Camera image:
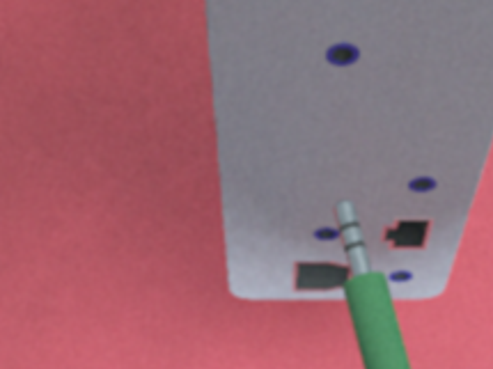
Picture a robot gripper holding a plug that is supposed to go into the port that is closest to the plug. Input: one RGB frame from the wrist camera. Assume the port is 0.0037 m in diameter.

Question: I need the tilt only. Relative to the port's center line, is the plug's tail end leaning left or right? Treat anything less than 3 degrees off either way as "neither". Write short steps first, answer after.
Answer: Leading end at (342, 203)
20 mm back along its center line: (373, 315)
If it were straight, that would be at (345, 313)
The difference has a component of 27.7 px right
At about 6.31 px/mm, that's 27.7 / 6.31 = 4.4 mm
Its tail end leans asin(4.4 / 20) = 13° that way, so its leading end points left
Answer: right
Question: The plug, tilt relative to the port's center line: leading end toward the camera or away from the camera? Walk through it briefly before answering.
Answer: If it were straight, the plug would be seen about 58° from end-on
It's seen about 66° from end-on
Its tail end leans 66 - 58 = 8° away from the camera, so its leading end points toward the camera
Answer: toward
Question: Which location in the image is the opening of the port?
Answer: (342, 54)
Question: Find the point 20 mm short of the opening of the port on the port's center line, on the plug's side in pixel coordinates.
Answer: (345, 153)
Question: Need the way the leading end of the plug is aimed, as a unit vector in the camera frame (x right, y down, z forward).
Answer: [-0.23, -0.94, 0.24]
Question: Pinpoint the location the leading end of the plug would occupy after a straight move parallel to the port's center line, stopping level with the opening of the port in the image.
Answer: (339, 58)
